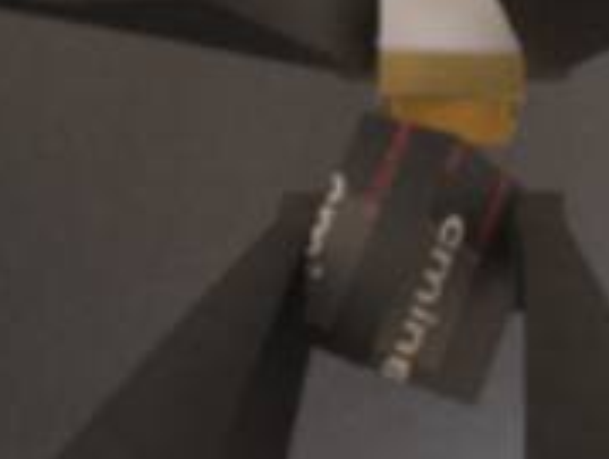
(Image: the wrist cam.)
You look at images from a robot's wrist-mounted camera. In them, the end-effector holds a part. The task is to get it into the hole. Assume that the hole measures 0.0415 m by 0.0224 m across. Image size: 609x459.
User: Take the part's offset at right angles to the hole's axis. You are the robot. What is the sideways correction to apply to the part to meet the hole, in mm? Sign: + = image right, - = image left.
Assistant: -3 mm
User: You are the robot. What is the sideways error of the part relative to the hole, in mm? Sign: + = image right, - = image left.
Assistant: +3 mm
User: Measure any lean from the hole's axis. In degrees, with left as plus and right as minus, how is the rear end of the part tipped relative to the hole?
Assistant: +21.0°
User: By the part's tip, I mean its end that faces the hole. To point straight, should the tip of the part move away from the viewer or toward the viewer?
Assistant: toward
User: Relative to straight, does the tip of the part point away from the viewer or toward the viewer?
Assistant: away
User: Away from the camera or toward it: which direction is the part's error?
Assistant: Toward the camera.
